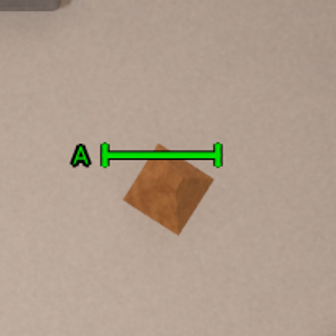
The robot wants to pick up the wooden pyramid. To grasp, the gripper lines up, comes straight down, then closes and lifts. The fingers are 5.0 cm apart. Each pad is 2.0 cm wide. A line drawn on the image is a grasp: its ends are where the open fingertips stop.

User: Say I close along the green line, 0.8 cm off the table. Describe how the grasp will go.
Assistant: It slips out of the fingers as they lift.
